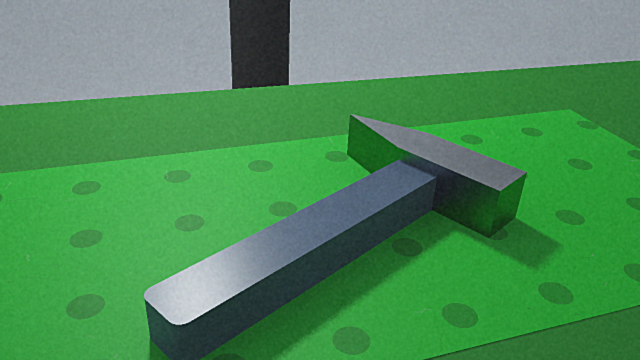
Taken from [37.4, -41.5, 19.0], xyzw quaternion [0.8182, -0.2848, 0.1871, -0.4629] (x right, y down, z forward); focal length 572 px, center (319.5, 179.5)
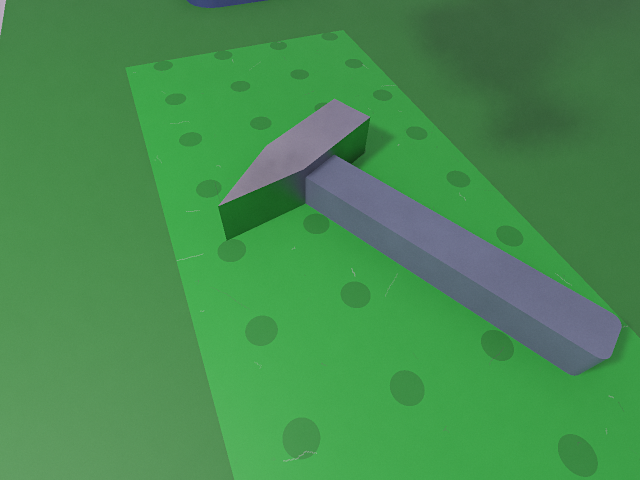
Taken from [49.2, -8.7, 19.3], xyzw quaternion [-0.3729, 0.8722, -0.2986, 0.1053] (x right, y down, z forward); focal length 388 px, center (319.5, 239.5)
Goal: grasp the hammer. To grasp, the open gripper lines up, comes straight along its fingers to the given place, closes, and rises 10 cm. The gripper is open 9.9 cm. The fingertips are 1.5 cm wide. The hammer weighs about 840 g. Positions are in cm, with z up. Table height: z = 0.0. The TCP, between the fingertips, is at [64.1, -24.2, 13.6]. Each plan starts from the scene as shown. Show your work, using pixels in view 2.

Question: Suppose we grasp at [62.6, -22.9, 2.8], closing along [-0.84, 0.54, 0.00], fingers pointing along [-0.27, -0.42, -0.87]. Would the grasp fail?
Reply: Open fingertips: [308, 105] and [339, 207]
Their height above the table: 2.8 cm
Way in: clear.
The fingers overlap it by 0.8 cm from their tips.
They meet a corner or a slope.
That's too steep for friction to hold.
Answer: Yes.

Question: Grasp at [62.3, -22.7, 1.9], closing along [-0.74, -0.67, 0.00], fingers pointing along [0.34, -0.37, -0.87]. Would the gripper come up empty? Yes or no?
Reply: Open fingertips: [246, 160] and [396, 171]
Their height above the table: 1.9 cm
Way in: clear.
The fingers overlap it by 1.9 cm from their tips.
They meet a corner or a slope.
That's too steep for friction to hold.
Answer: Yes
